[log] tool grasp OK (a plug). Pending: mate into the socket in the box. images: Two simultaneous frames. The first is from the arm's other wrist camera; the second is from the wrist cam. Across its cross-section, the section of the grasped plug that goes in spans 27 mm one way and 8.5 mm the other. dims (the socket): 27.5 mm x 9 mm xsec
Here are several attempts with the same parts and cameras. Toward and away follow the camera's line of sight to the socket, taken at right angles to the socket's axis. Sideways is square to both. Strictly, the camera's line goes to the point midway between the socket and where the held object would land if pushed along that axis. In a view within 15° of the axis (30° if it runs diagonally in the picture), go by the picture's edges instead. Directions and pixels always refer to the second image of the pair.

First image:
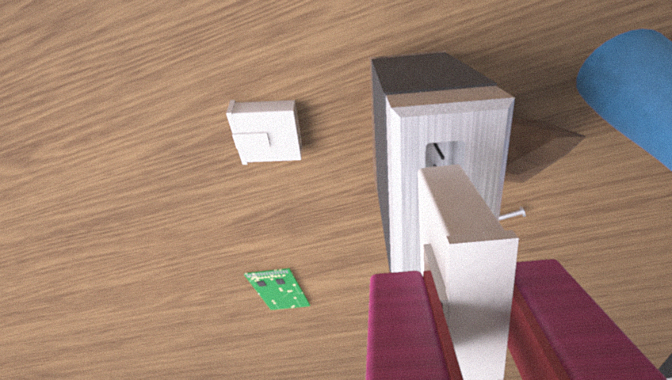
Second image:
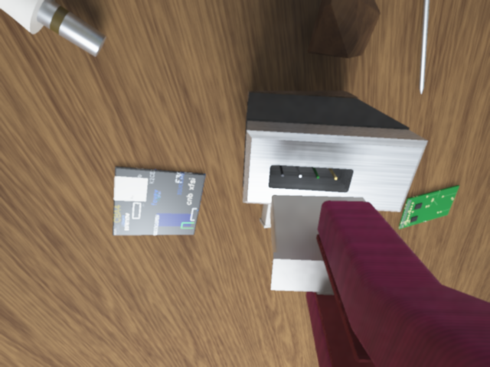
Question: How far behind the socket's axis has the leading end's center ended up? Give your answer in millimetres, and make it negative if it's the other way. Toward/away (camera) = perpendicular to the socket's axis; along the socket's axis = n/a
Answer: 3.1
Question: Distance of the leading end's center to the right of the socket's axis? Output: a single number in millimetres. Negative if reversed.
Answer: -1.5
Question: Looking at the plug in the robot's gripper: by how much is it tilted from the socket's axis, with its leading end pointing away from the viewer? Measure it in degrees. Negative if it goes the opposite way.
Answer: 0
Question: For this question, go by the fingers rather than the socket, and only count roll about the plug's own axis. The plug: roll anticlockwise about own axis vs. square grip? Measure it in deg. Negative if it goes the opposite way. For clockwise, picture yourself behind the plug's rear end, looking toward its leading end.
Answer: 0
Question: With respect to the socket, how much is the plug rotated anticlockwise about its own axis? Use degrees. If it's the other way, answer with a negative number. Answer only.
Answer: 2
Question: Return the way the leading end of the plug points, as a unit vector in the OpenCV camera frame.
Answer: [0.04, -0.47, 0.88]
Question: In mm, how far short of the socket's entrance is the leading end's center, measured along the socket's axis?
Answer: 11.9 mm

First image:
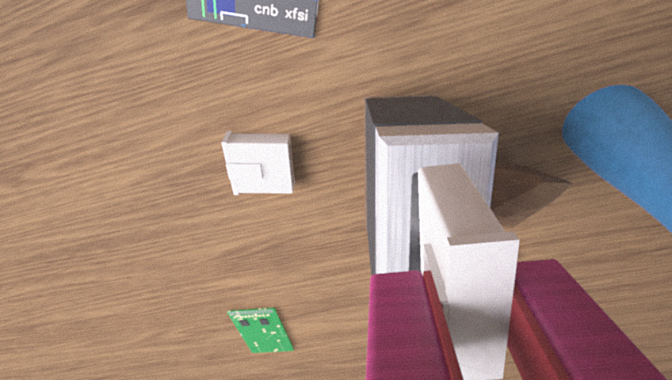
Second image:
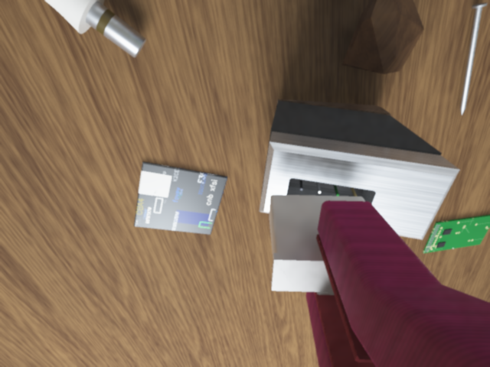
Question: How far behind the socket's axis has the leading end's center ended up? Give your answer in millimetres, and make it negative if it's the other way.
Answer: -2.3
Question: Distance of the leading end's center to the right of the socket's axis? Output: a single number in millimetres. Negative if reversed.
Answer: -4.9
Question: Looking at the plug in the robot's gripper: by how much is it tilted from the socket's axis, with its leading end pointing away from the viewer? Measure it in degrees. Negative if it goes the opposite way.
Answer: -3
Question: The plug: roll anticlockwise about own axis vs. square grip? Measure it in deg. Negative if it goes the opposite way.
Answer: 0
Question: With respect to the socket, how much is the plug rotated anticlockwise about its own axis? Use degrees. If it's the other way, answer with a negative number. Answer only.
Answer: 5
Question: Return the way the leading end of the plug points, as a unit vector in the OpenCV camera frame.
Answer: [0.03, -0.47, 0.88]
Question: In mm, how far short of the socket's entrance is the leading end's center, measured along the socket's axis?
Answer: 9.0 mm

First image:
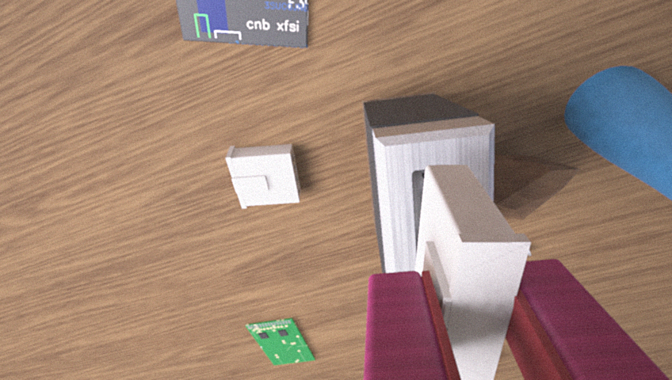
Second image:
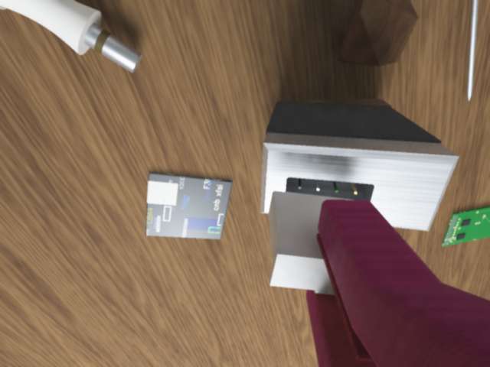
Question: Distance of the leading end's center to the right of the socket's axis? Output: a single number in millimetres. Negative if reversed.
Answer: -4.5
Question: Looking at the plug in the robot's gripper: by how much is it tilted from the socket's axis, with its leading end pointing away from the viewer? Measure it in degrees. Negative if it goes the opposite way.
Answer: -3
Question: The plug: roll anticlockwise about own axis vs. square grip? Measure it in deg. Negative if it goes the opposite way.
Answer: -6
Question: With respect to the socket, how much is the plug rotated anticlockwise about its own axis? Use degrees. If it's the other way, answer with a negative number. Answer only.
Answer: -6
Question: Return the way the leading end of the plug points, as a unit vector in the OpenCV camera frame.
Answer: [0.03, -0.47, 0.88]
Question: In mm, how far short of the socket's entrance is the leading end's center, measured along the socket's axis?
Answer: 9.3 mm
